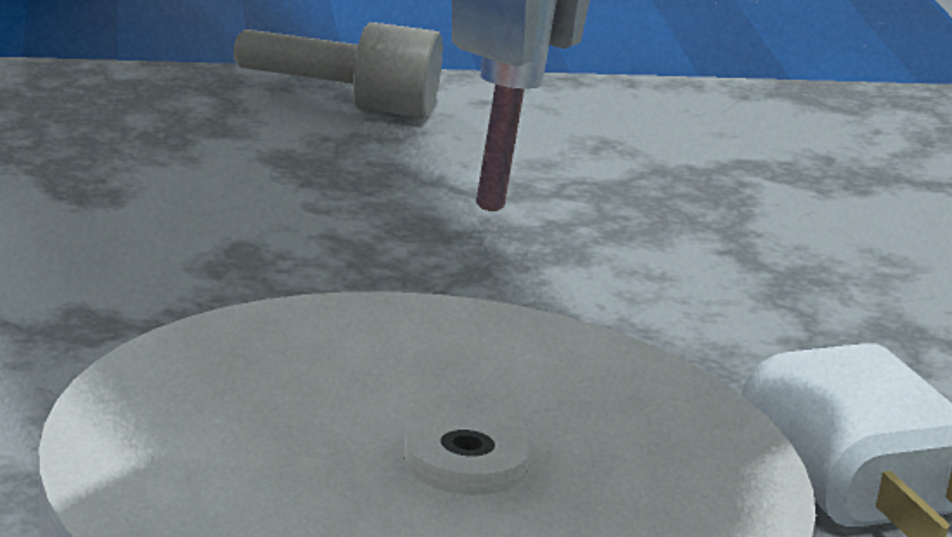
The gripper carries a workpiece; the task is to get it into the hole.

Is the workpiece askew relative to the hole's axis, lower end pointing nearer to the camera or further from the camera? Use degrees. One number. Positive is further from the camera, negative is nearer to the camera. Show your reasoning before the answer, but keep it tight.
If it were straight, the workpiece would be seen about 67° from end-on
It's seen about 73° from end-on
Its rear end leans 73 - 67 = 6° further from the camera, so its lower end points nearer to the camera
So: -6
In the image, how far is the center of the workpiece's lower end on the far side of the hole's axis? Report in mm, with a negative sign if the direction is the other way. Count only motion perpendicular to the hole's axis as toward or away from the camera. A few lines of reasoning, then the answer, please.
Lower end at (489, 207), hole at (467, 443)
Gap along the axis ≈ 37.1 mm
Pushed straight in, it lands at (465, 445)
Its miss has a component of 3.0 px nearer to the camera
Scale that way ≈ 3.31 px/mm
Offset = 3.0 / 3.31 = 0.9 mm
So: -0.9
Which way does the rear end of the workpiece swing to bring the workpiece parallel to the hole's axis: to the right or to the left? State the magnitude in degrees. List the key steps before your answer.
Lower end at (489, 207)
10 mm back along its center line: (501, 137)
If it were straight, that would be at (496, 139)
The difference has a component of 4.6 px to the right
At about 7.46 px/mm, that's 4.6 / 7.46 = 0.6 mm
Its rear end leans asin(0.6 / 10) = 3° that way, so its lower end points to the left
So: 3° left
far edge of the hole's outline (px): (468, 435)
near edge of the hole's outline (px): (467, 450)
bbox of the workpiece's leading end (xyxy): [479, 204, 499, 211]
